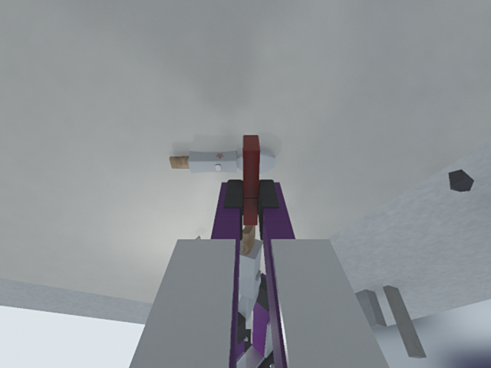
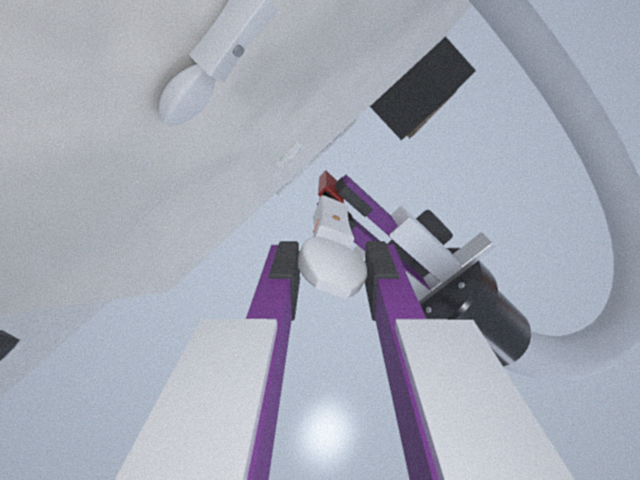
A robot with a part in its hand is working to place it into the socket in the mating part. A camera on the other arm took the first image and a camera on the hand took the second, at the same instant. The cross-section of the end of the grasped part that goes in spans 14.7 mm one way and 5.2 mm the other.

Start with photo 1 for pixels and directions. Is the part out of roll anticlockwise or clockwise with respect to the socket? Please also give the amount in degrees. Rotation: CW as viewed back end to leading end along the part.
Anticlockwise, 21.7°
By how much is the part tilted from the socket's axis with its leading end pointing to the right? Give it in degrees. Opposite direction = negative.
0.0
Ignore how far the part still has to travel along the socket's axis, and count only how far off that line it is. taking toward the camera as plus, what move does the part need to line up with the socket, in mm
+2 mm
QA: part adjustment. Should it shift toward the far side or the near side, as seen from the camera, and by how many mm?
Near side, 2 mm
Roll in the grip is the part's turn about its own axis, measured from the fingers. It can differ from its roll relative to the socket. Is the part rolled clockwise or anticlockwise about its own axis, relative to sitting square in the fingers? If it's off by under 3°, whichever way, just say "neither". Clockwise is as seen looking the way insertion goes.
Clockwise
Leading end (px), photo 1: (249, 226)
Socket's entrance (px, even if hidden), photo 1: (250, 215)
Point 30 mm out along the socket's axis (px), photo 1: (249, 249)
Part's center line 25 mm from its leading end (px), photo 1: (248, 252)
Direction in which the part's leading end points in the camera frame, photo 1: [0.00, -0.82, -0.57]
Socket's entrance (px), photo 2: (331, 199)
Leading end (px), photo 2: (329, 201)
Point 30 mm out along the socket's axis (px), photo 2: (331, 214)
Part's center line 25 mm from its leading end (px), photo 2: (330, 215)
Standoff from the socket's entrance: 11 mm
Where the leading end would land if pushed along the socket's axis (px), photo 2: (329, 196)
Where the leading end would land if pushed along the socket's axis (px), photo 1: (249, 213)
